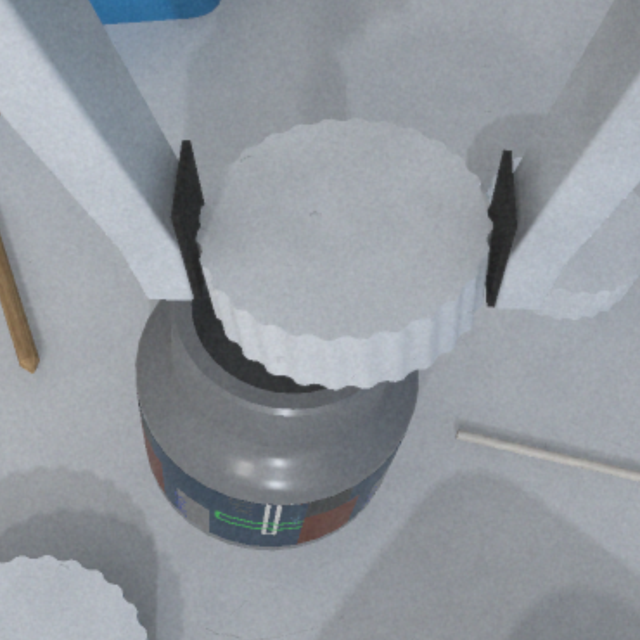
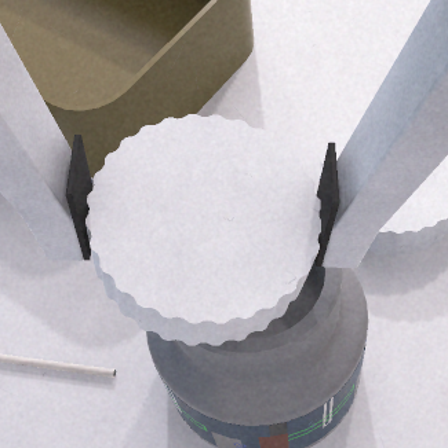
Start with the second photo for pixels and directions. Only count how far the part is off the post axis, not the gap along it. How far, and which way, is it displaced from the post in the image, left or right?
11.1 mm left
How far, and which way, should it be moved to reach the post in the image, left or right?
11.1 mm right
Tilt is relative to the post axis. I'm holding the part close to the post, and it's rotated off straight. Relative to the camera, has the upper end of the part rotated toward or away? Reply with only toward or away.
toward
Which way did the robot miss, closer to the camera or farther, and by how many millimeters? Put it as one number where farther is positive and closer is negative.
+2.1 mm
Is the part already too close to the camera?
No
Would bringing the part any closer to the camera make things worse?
No
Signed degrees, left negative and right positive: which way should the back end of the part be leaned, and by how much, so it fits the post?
-9°
